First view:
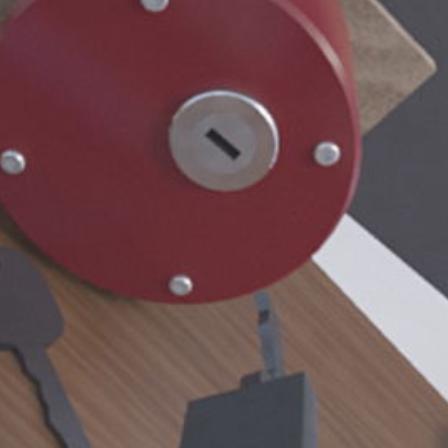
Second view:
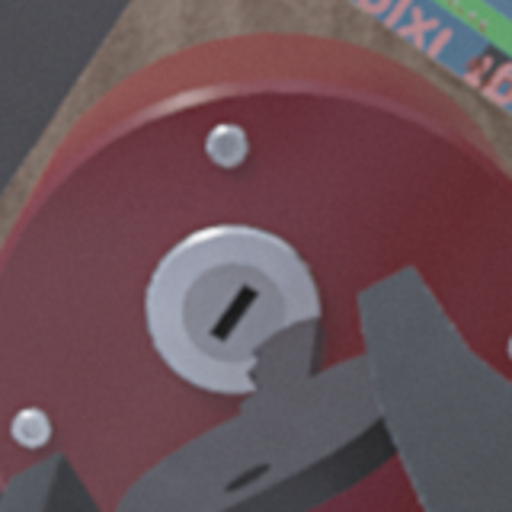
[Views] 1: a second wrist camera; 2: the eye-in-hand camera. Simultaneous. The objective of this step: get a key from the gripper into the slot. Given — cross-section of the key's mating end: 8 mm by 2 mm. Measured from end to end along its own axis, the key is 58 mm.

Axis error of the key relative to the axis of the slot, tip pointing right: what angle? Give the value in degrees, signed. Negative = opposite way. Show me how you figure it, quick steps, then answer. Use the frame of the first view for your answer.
Tip at [265, 299]
20 mm back along its center line: [273, 367]
If it were straight, that would be at [262, 372]
The difference has a component of 10.5 px right
At about 6.07 px/mm, that's 10.5 / 6.07 = 1.7 mm
Its back end leans asin(1.7 / 20) = 5° that way, so its tip points left
Final answer: -5

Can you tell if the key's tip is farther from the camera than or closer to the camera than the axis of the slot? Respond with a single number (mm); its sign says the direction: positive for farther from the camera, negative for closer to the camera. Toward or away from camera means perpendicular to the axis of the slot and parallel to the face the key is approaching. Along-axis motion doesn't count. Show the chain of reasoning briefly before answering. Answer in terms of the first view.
The first view: tip at [265, 299], slot at [223, 144]
The second view: tip at [289, 334], slot at [234, 313]
Let g be the gap along the axis, d the offset away from the first view's camera, and s the offset to the right in the first view
s ≈ 10.9 mm
In the first view it looks 26.2 mm out along the axis: 0.46 g + 0.89 d - 0.05 s = 26.2
In the second view it looks 6.1 mm across the axis (right is positive): 0.99 d - 0.11 s = 6.1
Solving: g = 43.9 mm, d = 7.4 mm
Final answer: 7.4

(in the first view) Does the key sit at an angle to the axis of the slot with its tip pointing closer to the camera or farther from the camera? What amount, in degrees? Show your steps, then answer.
Tip at [265, 299]
20 mm back along its center line: [273, 367]
If it were straight, that would be at [262, 372]
The difference has a component of 5.4 px closer to the camera
At about 4.53 px/mm, that's 5.4 / 4.53 = 1.2 mm
Its back end leans asin(1.2 / 20) = 3° that way, so its tip points farther from the camera
Final answer: 3° farther

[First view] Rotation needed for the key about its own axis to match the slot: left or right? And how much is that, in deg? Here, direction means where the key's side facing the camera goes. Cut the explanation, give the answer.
27° left
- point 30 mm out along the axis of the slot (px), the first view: [213, 218]
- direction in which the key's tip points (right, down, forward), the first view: [-0.09, -0.61, 0.79]
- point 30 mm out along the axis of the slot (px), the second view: [230, 390]
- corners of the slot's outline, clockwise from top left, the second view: [244, 282], [260, 293], [224, 343], [208, 333]
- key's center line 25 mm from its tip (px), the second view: [276, 397]
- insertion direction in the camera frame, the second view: [-0.05, -0.29, 0.96]
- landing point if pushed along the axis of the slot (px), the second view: [284, 231]
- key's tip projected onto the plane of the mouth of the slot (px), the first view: [270, 179]
